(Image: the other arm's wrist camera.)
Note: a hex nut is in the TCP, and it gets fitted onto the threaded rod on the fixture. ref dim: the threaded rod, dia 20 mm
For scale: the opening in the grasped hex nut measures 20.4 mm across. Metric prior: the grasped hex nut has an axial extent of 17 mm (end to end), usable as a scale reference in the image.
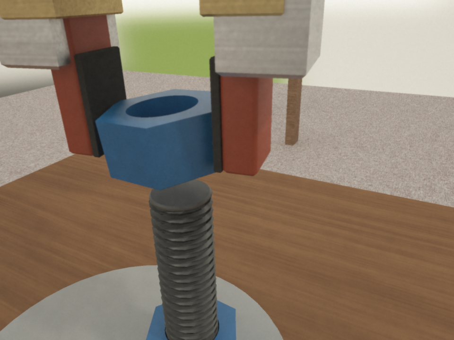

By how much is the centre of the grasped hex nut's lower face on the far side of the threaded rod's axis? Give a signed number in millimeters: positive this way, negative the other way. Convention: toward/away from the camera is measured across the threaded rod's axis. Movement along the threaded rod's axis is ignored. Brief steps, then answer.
Lower end at [172, 160], threaded rod at [180, 191]
Gap along the axis ≈ 9.5 mm
Pushed straight on, it lands at [175, 188]
Its miss has a component of 3.4 px away from the camera
Scale that way ≈ 1.51 px/mm
Offset = 3.4 / 1.51 = 2.3 mm
Final answer: 2.3
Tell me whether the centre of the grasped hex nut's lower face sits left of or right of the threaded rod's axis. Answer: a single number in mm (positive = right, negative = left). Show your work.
Lower end at [172, 160], threaded rod at [180, 191]
Gap along the axis ≈ 9.5 mm
Pushed straight on, it lands at [175, 188]
Its miss has a component of 4.9 px left
Scale that way ≈ 3.26 px/mm
Offset = 4.9 / 3.26 = 1.5 mm
Final answer: -1.5
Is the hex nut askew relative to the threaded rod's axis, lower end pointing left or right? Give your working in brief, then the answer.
Lower end at [172, 160]
10 mm back along its center line: [166, 129]
If it were straight, that would be at [169, 128]
The difference has a component of 2.9 px left
At about 3.5 px/mm, that's 2.9 / 3.5 = 0.8 mm
Its top leans asin(0.8 / 10) = 5° that way, so its lower end points right
Final answer: right
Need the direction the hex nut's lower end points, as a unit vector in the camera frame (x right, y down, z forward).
[0.11, 0.89, 0.45]
